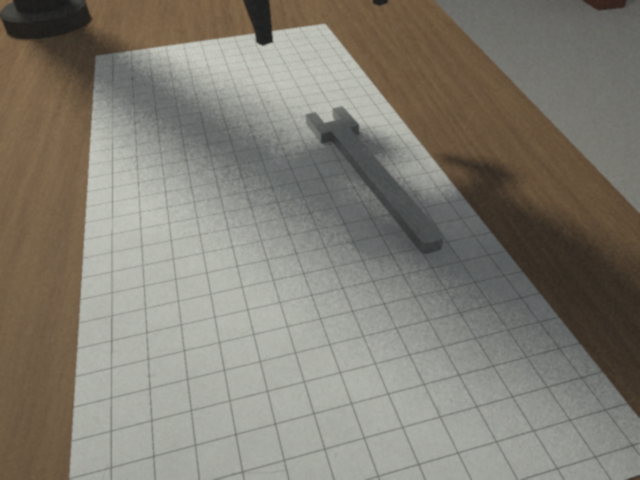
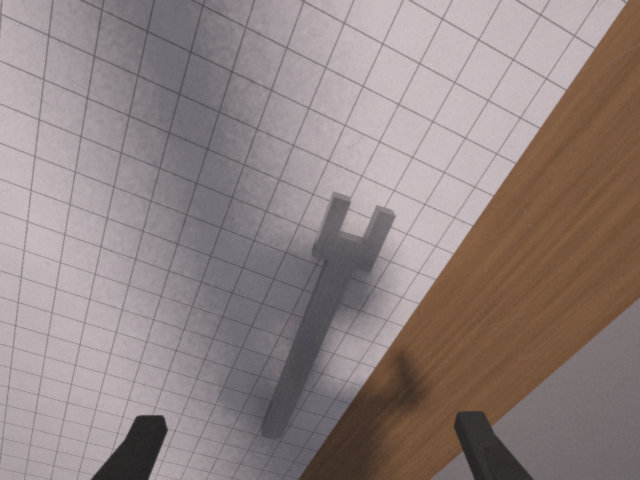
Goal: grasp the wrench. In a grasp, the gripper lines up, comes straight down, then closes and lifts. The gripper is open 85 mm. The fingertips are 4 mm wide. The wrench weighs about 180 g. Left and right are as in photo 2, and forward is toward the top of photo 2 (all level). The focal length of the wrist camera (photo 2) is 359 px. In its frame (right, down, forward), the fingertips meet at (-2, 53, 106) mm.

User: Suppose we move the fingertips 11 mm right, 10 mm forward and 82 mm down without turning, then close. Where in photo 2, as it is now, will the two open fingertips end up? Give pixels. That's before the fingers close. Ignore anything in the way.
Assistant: (246, 257) and (420, 257)

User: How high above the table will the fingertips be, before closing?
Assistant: 10 mm

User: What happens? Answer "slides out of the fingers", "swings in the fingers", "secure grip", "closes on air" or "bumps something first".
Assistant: closes on air
